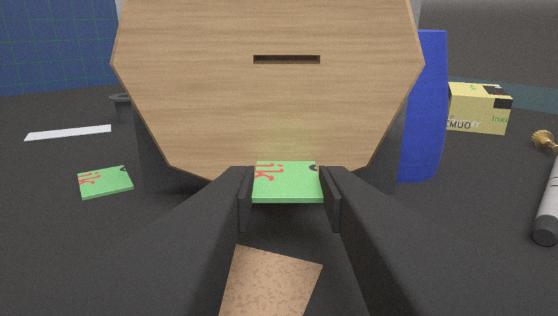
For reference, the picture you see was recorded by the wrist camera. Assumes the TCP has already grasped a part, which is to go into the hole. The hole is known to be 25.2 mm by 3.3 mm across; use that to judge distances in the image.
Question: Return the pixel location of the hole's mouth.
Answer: (286, 59)

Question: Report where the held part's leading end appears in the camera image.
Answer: (285, 163)

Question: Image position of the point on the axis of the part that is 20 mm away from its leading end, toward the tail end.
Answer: (286, 184)

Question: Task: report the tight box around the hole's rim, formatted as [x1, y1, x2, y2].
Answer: [253, 55, 320, 64]

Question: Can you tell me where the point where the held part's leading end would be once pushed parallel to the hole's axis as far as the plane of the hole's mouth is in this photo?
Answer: (285, 162)

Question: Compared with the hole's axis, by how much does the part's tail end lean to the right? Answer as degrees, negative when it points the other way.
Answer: 0

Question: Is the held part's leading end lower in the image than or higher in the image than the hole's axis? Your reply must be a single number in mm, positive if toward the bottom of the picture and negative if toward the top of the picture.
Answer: 41.8

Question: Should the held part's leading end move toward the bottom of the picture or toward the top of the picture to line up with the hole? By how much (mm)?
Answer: 41.8 mm up
